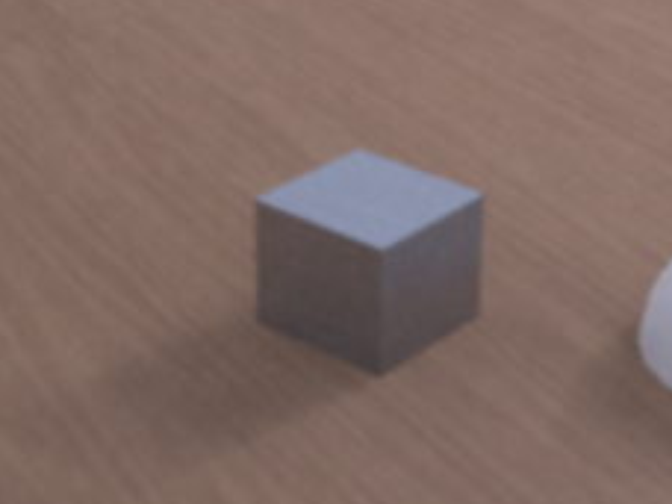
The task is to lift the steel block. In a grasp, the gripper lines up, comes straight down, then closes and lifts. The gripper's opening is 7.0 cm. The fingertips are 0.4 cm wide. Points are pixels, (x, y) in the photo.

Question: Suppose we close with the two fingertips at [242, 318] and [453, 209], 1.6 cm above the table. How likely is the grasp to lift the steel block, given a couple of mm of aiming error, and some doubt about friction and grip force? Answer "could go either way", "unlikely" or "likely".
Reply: likely
